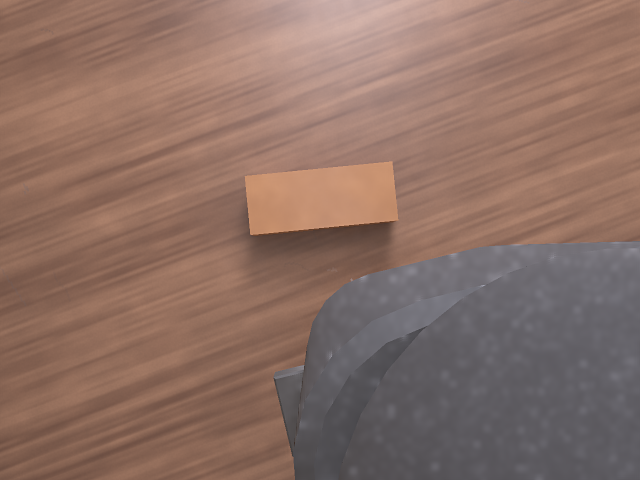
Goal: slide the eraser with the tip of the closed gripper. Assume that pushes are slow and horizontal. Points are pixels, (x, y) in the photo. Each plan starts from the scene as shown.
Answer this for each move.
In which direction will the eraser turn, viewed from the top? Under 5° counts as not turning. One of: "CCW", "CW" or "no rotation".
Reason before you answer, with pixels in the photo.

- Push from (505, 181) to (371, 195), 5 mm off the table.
Center of mass: (321, 199)
The line of the push goes through the center of mass.
That leaves almost no lever to turn it.
Answer: no rotation

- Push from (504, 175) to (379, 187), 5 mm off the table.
Center of mass: (321, 199)
Looking along the push, its line passes 3 mm right of the center of mass.
That leaves almost no lever to turn it.
Answer: no rotation
